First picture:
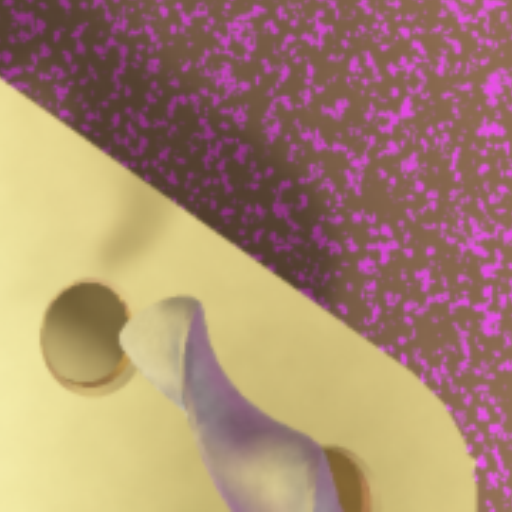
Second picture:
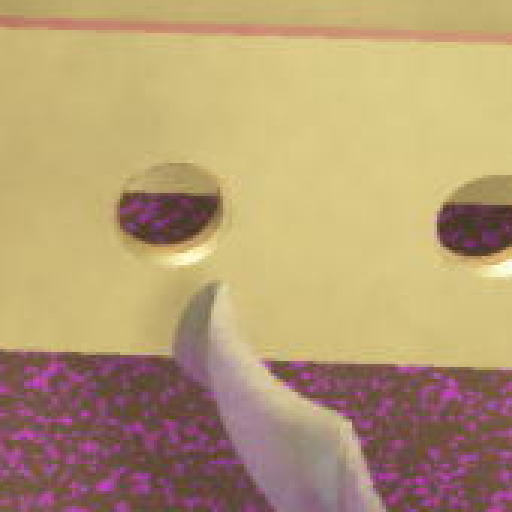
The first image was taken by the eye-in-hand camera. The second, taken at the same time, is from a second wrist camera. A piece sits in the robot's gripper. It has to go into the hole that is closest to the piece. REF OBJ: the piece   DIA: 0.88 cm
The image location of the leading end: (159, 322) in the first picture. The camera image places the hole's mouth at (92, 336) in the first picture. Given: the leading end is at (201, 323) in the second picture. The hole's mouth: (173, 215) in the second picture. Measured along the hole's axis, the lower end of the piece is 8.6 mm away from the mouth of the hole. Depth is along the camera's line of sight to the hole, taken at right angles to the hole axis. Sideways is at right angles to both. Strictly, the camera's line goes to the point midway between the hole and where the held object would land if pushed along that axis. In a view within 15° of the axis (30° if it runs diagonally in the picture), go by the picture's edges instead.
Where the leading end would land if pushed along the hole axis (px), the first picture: (115, 294)
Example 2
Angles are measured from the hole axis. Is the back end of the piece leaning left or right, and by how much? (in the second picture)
Right, 8°
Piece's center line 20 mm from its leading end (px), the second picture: (311, 463)
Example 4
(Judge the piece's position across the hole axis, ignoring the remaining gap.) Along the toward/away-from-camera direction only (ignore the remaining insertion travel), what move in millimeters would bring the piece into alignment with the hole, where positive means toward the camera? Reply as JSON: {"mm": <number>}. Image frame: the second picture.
{"mm": 4.2}
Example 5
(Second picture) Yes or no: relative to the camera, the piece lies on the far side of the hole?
Yes
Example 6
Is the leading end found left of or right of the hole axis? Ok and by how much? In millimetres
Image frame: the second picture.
Left, 2.4 mm
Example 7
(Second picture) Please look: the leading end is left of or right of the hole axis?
Left
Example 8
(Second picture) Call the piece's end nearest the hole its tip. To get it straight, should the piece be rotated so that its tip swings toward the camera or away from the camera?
Toward the camera
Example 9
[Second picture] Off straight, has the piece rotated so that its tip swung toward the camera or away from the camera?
Away from the camera
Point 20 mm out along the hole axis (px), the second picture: (261, 376)
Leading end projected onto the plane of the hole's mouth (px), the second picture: (167, 258)
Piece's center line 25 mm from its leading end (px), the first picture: (286, 492)
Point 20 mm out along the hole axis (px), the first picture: (202, 417)
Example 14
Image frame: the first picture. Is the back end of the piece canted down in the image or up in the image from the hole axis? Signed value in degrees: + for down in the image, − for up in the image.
13
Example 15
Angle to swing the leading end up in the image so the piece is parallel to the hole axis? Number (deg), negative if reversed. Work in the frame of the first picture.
-13
